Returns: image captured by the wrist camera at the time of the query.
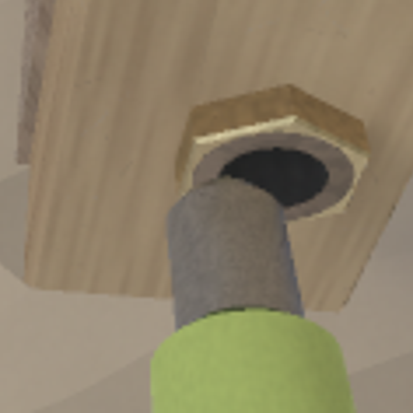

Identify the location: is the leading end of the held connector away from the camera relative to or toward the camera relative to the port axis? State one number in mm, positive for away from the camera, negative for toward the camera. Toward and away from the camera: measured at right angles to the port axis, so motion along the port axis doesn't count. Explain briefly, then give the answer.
Tip at [222, 203], port at [272, 179]
Gap along the axis ≈ 6.5 mm
Pushed straight in, it lands at [215, 138]
Its miss has a component of 44.9 px toward the camera
Scale that way ≈ 5.38 px/mm
Offset = 44.9 / 5.38 = 8.3 mm
Answer: -8.3

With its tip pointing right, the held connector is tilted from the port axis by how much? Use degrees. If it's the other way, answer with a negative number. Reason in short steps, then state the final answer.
Tip at [222, 203]
10 mm back along its center line: [238, 315]
If it were straight, that would be at [235, 321]
The difference has a component of 4.5 px right
At about 11.19 px/mm, that's 4.5 / 11.19 = 0.4 mm
Its back end leans asin(0.4 / 10) = 2° that way, so its tip points left
Answer: -2

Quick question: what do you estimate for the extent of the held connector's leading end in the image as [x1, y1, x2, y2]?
[181, 177, 262, 229]

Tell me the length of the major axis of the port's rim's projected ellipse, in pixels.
111

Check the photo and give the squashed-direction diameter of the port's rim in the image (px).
61

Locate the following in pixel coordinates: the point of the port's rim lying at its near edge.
[269, 147]
